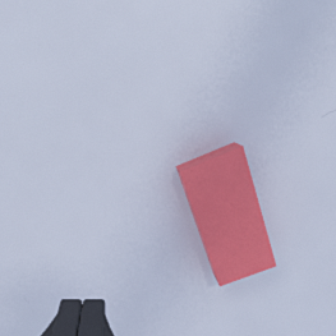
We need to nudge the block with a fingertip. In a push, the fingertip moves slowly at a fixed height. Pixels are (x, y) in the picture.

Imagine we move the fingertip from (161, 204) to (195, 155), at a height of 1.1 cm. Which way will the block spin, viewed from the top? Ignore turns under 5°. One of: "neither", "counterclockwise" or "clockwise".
clockwise
